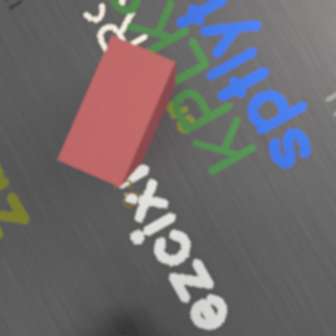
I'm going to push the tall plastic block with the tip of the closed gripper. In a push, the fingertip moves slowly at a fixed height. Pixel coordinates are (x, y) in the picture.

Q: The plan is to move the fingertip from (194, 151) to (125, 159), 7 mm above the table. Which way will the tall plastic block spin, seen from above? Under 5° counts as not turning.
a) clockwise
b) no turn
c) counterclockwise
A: a
